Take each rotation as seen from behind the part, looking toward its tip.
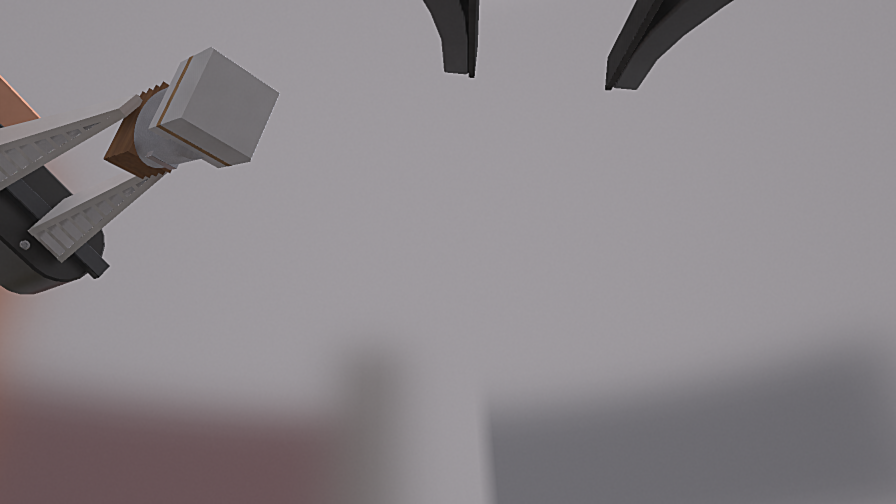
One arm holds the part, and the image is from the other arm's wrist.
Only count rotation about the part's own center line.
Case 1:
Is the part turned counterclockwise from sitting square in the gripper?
no
